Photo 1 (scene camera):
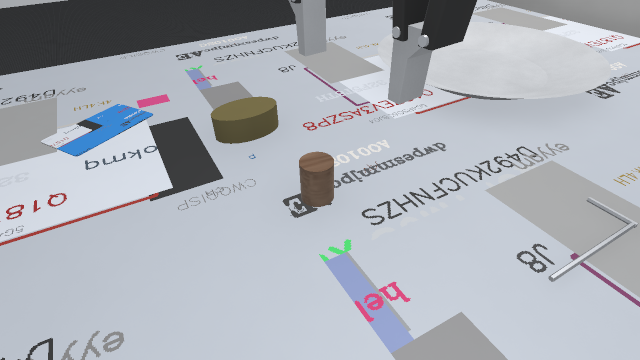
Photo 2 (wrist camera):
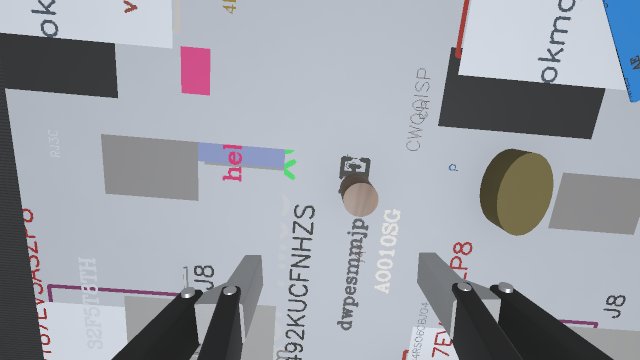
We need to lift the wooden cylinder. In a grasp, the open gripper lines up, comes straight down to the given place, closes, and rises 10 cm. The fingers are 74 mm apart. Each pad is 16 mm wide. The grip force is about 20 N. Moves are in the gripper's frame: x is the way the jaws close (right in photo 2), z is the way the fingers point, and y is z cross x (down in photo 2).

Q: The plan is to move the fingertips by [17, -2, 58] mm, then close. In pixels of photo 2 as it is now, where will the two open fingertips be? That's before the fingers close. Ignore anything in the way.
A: [302, 221] and [413, 220]

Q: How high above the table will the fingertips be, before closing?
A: 38 mm

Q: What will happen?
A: The fingers miss it, and close on air.

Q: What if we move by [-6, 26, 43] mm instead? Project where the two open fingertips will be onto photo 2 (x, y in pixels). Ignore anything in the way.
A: [267, 272] and [384, 271]

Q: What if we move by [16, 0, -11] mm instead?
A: [293, 283] and [462, 280]

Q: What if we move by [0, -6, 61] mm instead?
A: [278, 214] and [388, 212]

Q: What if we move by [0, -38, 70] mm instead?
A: [277, 165] and [387, 164]
